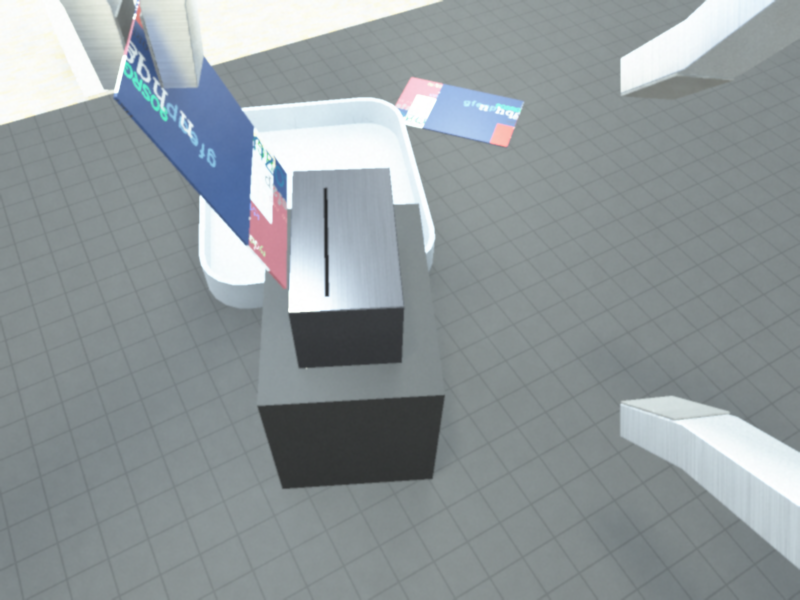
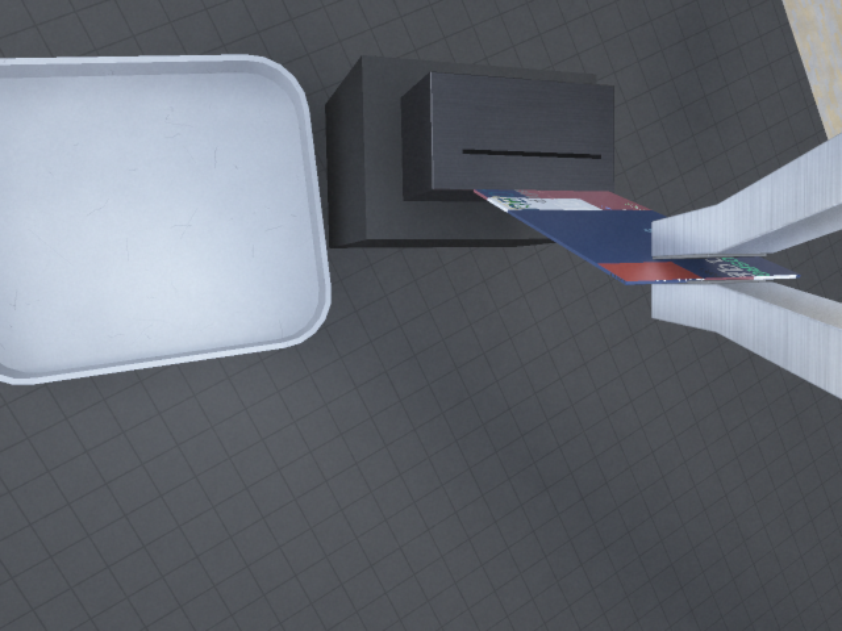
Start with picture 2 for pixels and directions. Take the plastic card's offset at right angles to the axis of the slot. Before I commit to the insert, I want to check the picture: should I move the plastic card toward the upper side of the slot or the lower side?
Move it toward the upper side in the picture.
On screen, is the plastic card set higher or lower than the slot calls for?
lower
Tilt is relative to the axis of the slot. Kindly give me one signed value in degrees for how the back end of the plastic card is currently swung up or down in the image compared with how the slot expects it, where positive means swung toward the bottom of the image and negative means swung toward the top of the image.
+20.9°
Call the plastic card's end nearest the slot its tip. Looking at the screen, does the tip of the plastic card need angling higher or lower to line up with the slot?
Lower
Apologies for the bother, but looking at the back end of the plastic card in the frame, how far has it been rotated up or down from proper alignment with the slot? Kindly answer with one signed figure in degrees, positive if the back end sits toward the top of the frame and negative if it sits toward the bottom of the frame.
-20.9°
